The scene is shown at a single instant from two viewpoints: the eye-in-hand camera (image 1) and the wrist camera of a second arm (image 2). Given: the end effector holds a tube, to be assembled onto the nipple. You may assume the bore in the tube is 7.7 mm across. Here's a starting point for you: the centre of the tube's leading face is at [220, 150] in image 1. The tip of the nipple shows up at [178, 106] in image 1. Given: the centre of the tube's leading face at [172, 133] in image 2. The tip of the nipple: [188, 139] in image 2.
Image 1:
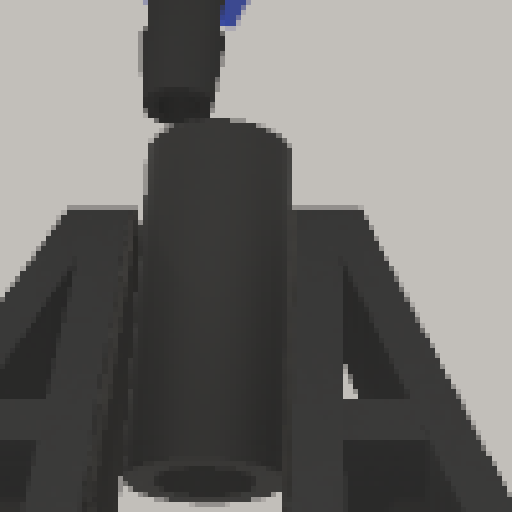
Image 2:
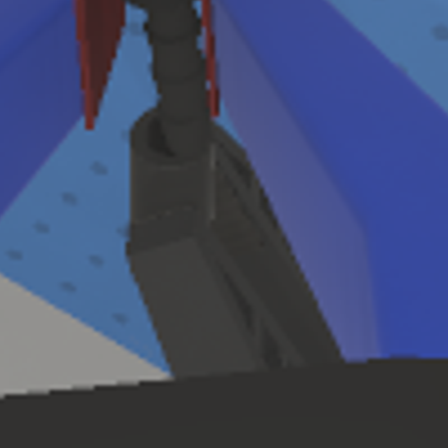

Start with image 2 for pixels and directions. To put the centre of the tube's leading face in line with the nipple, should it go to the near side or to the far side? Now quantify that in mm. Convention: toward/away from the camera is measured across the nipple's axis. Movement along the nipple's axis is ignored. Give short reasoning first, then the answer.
Image 2: leading end at [172, 133], nipple at [188, 139]
Image 1: leading end at [220, 150], nipple at [178, 106]
Let g be the gap along the axis, d the offset away from image 2's camera, and s the offset to the right in image 2
s ≈ -2.1 mm
In image 2 it looks -1.1 mm out along the axis: 0.68 g - 0.74 d - 0.01 s = -1.1
In image 1 it looks 3.7 mm across the axis (right is positive): 1.0 d + 0.03 s = 3.7
Solving: g = 2.4 mm, d = 3.8 mm
Answer: near side, 3.8 mm
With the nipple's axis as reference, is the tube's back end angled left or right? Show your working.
Leading end at [172, 133]
10 mm back along its center line: [171, 184]
If it were straight, that would be at [179, 183]
The difference has a component of 8.6 px left
At about 7.18 px/mm, that's 8.6 / 7.18 = 1.2 mm
Its back end leans asin(1.2 / 10) = 7° that way, so its leading end points right
Answer: left
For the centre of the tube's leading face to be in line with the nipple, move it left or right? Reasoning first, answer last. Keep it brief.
Leading end at [172, 133], nipple at [188, 139]
Gap along the axis ≈ 2.5 mm
Pushed straight on, it lands at [170, 121]
Its miss has a component of 15.4 px left
Scale that way ≈ 7.44 px/mm
Offset = 15.4 / 7.44 = 2.1 mm
Answer: right
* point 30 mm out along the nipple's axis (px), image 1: [149, 469]
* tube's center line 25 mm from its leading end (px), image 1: [205, 464]
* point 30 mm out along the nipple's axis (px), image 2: [209, 284]
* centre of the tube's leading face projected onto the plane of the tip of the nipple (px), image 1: [221, 124]
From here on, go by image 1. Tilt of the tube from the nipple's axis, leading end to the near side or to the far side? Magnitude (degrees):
near side, 7°
